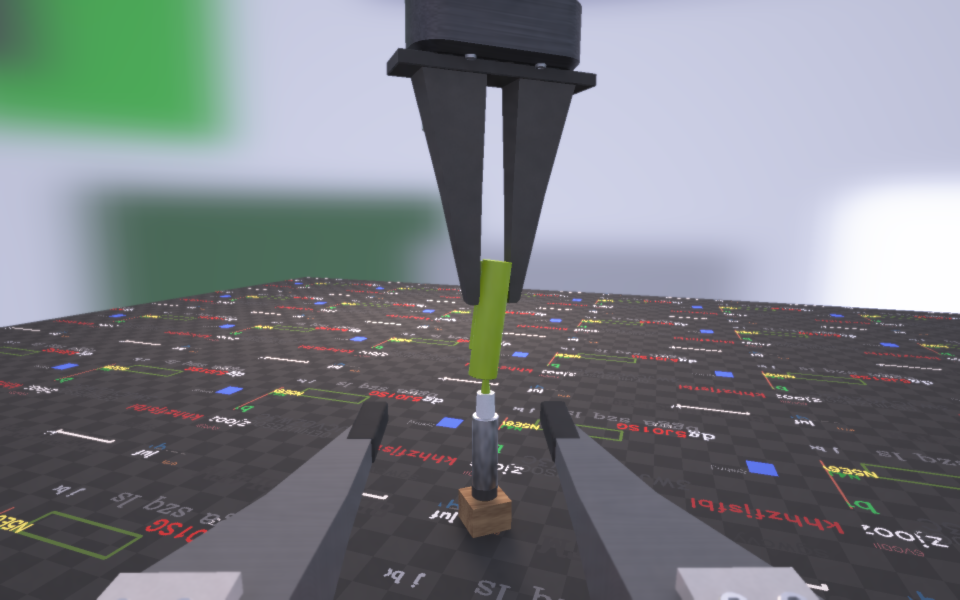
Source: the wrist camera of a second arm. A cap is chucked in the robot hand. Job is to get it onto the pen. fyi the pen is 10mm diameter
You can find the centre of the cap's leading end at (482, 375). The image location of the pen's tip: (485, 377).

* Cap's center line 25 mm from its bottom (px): (488, 326)
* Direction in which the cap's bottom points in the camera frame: [-0.12, 0.99, 0.12]
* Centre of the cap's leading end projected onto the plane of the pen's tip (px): (482, 381)

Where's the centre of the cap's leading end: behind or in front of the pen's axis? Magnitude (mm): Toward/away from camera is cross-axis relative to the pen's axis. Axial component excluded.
7 mm in front

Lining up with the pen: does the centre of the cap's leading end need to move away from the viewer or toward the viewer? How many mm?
7 mm away
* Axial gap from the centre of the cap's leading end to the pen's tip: 3 mm
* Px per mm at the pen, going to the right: 1.9
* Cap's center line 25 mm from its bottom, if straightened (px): (483, 326)

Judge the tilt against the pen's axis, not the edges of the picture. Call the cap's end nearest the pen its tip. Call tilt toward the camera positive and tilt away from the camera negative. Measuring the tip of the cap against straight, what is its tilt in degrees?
+2.5°
